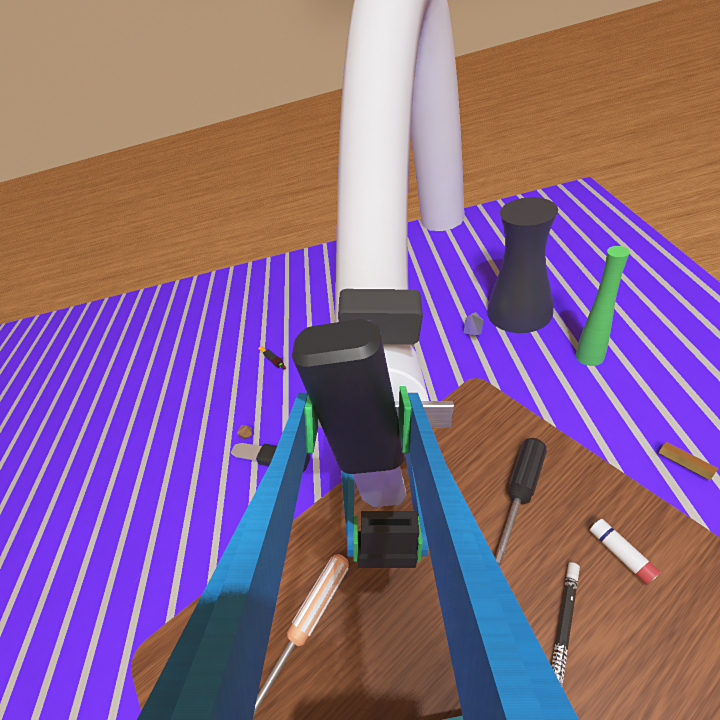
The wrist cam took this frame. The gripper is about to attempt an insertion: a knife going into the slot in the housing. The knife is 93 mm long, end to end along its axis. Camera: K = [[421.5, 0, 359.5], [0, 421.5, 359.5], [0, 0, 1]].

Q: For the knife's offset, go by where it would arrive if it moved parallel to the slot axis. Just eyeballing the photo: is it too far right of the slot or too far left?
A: It's too far left.
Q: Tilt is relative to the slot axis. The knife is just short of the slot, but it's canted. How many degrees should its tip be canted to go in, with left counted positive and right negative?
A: +11°
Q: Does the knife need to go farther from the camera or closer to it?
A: Farther from the camera, by 4.6 mm.
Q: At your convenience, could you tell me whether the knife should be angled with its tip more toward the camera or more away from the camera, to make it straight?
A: Toward
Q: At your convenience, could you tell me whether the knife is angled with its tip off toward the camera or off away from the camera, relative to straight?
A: Away
